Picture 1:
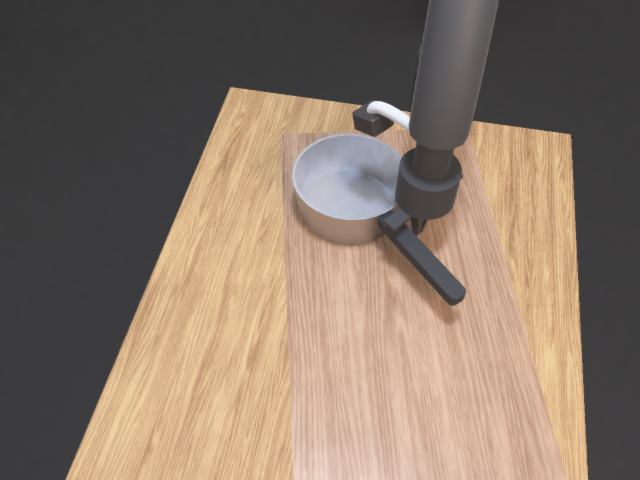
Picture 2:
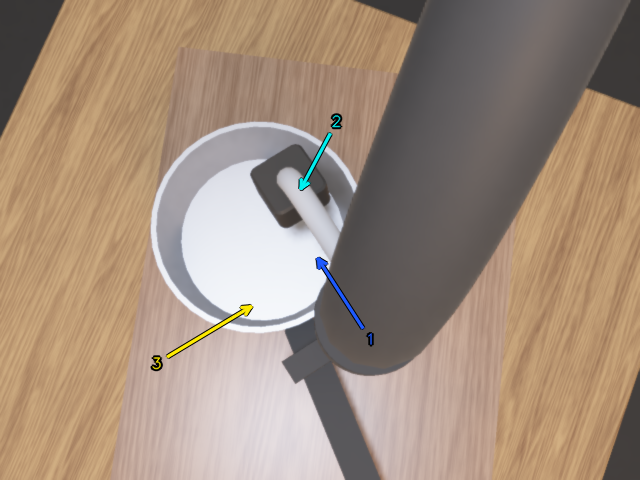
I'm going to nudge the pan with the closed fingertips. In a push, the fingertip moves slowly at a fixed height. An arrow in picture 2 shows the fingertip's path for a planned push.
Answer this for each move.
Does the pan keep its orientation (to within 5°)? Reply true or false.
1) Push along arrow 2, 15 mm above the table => true
